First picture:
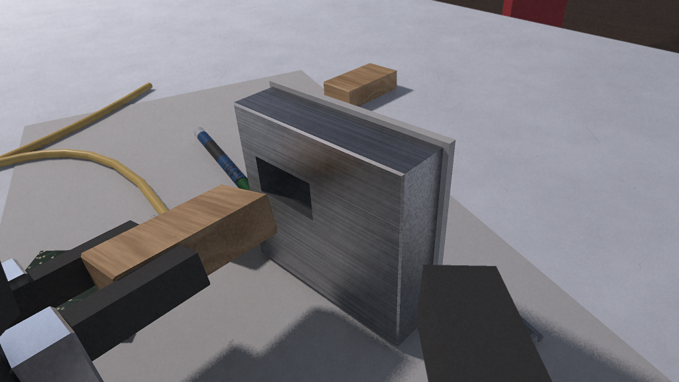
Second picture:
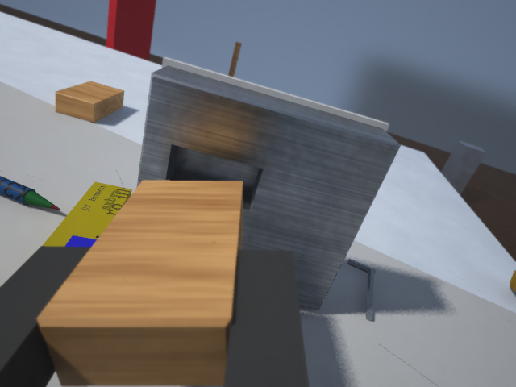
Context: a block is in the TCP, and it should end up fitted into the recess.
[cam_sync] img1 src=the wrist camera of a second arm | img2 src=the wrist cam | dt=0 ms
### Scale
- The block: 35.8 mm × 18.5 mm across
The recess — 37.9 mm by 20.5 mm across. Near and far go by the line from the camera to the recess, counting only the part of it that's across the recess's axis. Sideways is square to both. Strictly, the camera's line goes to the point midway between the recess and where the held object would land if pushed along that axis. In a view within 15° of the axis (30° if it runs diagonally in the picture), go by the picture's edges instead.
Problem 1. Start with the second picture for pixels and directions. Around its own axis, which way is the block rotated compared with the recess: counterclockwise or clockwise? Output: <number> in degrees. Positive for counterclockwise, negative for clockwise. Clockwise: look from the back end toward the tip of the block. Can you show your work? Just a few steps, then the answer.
Across its tip, its midline runs from [149, 202] to [240, 202]
Matched to the recess, that would run from [149, 191] to [239, 213]
So it's rolled about 15° counterclockwise
Answer: 15
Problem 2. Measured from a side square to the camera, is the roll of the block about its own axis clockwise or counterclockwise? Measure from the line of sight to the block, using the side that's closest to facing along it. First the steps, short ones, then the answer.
Across its tip, its midline runs from [149, 202] to [240, 202]
Square to the camera, that would run from [150, 187] to [237, 216]
So it's rolled about 21° counterclockwise
Answer: counterclockwise
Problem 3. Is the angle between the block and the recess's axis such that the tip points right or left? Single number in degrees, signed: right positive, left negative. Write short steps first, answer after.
Tip at [195, 202]
50 mm back along its center line: [161, 295]
If it were straight, that would be at [157, 299]
The difference has a component of 2.5 px right
At about 4.21 px/mm, that's 2.5 / 4.21 = 0.6 mm
Its back end leans asin(0.6 / 50) = 1° that way, so its tip points left
Answer: -1
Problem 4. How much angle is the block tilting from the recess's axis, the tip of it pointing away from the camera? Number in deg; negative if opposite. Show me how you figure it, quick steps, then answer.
If it were straight, the block would be seen about 30° from end-on
It's seen about 28° from end-on
Its back end leans 30 - 28 = 2° toward the camera, so its tip points away from the camera
Answer: 2
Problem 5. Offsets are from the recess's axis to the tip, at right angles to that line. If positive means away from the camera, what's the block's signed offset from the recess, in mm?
+3.2 mm
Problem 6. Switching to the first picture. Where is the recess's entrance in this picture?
[283, 187]
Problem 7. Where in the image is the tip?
[250, 206]
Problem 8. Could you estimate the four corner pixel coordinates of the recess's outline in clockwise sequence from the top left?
[255, 156], [309, 183], [313, 220], [261, 191]
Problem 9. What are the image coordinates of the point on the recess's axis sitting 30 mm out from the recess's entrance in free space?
[231, 217]
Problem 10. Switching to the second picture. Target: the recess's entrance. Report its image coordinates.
[212, 179]
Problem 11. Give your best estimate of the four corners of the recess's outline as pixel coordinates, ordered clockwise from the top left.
[171, 144], [263, 168], [250, 210], [163, 189]
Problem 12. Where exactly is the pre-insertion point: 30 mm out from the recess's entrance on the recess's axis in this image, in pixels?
[200, 215]
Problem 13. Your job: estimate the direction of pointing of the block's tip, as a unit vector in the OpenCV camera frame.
[-0.01, -0.44, 0.90]
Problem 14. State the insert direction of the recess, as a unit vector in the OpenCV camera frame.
[0.01, -0.46, 0.89]
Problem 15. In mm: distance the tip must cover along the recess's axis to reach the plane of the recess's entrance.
17.4 mm
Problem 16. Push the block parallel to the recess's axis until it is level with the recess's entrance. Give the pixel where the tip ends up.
[202, 182]
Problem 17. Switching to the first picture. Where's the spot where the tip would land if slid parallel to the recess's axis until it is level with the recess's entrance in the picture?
[279, 189]
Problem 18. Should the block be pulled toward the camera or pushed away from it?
pulled
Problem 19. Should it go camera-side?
Yes.
